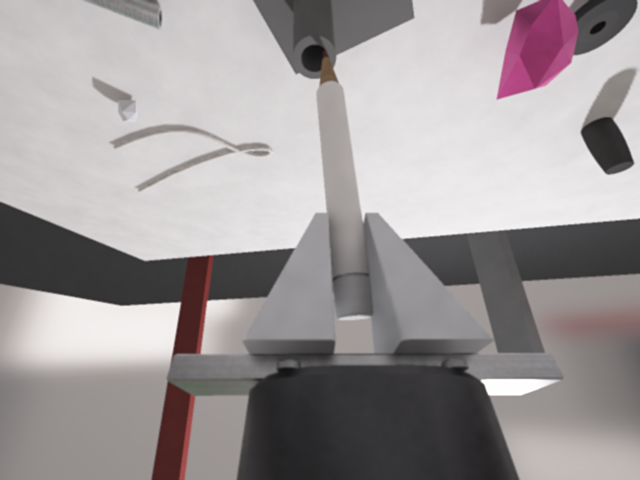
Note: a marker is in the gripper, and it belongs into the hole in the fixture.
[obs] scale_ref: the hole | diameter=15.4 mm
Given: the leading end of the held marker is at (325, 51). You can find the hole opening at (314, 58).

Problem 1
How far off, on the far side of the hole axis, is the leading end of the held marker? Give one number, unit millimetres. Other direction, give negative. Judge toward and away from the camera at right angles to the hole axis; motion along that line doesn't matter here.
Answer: -4.0
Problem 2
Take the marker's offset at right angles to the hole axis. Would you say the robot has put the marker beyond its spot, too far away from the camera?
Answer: No
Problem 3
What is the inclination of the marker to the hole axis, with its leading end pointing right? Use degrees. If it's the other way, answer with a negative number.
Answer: -2
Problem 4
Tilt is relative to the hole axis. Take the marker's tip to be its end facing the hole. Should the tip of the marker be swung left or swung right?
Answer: It should be swung right.
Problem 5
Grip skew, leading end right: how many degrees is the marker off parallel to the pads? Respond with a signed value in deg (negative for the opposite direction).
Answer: -4
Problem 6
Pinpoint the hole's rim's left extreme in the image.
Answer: (301, 59)
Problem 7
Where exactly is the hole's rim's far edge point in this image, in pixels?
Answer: (315, 72)
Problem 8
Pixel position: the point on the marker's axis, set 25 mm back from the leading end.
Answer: (328, 83)
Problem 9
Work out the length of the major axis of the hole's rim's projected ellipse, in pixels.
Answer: 28
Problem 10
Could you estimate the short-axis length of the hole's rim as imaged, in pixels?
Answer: 27
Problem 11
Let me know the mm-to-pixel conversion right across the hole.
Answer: 1.8
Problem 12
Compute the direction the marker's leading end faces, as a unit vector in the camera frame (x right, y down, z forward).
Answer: [-0.07, -0.92, 0.38]
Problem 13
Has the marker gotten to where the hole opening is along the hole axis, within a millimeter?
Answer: Yes
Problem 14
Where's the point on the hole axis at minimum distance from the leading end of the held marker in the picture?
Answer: (314, 59)
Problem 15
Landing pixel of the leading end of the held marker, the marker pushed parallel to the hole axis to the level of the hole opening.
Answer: (325, 50)
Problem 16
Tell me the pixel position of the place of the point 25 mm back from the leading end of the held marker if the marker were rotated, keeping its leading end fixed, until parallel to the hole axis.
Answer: (327, 83)
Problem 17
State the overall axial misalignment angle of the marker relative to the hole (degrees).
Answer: 2
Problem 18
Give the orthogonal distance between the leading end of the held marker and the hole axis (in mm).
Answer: 7.1
